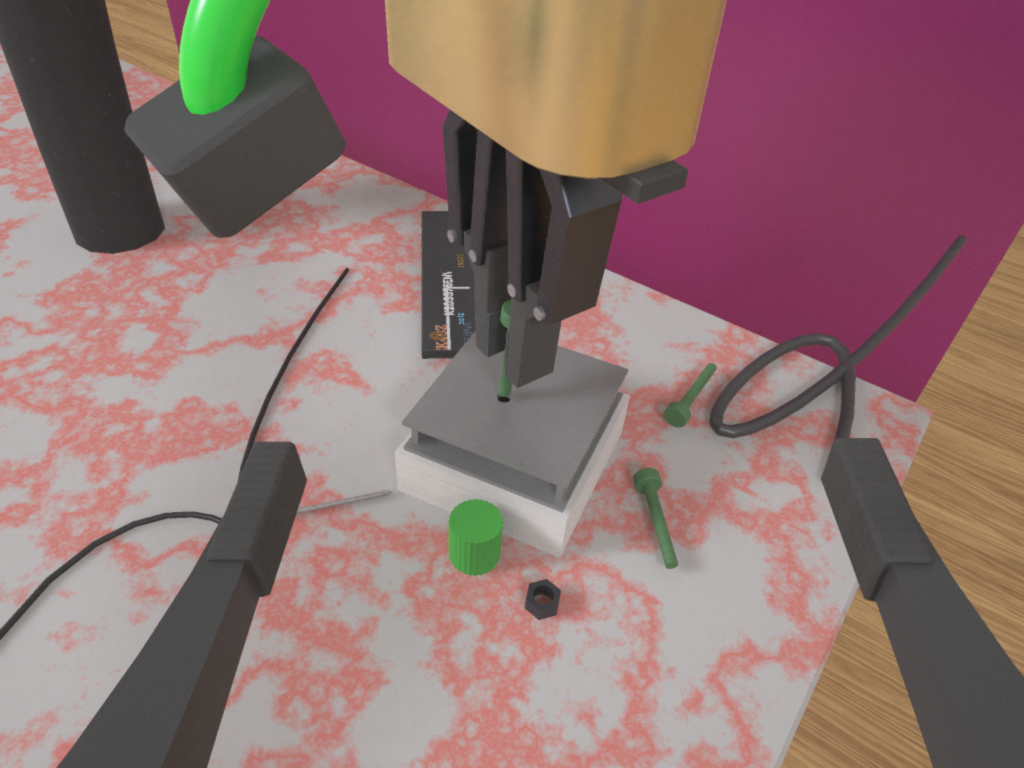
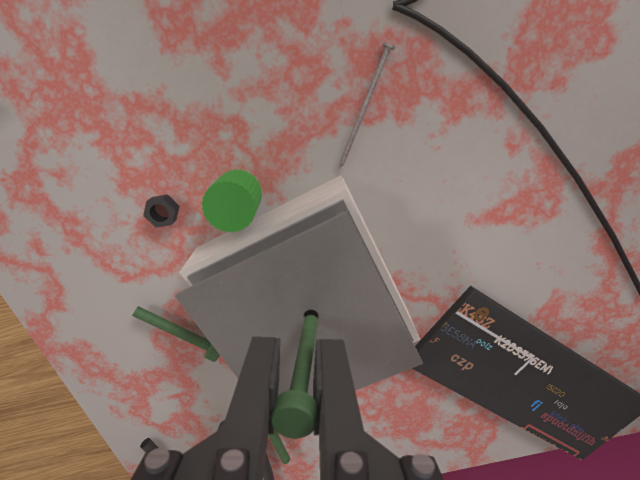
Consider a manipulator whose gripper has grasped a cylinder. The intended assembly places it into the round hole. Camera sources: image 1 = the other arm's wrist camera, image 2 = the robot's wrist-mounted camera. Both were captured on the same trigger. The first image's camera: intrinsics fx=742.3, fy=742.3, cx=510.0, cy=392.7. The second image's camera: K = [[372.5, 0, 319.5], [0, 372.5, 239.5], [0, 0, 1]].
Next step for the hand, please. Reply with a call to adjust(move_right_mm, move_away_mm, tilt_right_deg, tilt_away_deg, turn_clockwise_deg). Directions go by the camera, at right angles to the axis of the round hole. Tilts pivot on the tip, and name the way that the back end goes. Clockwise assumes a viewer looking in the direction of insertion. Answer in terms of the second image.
adjust(0.0, 0.0, 6, 0, 0)
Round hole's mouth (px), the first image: x=504, y=397
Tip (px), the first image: x=504, y=391
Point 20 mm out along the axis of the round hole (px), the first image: x=506, y=362
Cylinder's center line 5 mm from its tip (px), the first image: x=505, y=384
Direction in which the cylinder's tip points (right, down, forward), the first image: [-0.11, 0.66, 0.75]
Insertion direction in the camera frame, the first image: [-0.05, 0.72, 0.69]
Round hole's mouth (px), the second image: x=310, y=316
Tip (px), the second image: x=311, y=321
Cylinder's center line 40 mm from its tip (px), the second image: x=296, y=402
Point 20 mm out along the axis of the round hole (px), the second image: x=311, y=349
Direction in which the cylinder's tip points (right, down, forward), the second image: [0.08, -0.38, 0.92]
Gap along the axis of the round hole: 3.4 mm
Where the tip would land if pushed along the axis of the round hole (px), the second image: x=310, y=316
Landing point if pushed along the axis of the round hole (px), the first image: x=504, y=397
